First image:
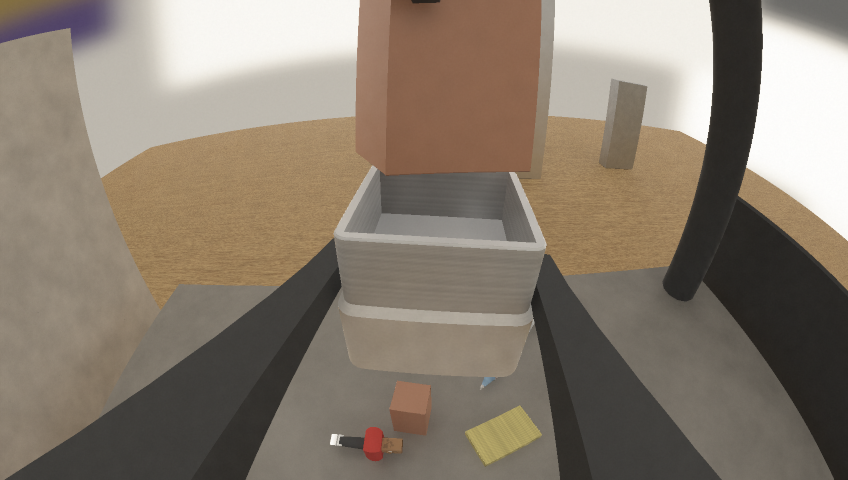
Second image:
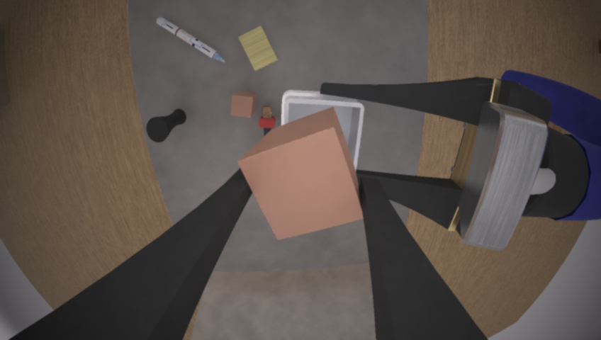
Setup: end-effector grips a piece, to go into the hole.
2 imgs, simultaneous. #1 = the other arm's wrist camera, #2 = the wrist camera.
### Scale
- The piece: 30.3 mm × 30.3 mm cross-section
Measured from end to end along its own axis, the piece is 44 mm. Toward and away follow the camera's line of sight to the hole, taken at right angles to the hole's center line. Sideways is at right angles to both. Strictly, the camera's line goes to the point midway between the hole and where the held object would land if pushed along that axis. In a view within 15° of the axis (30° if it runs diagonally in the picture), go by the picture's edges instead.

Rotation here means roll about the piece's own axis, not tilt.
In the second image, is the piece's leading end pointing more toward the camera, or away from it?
Away
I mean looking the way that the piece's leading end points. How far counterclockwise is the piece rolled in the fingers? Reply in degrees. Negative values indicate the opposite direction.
25
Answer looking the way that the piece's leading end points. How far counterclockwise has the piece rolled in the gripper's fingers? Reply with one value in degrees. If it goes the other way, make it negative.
25
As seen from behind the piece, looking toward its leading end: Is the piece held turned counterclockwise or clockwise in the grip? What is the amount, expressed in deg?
Counterclockwise, 25°
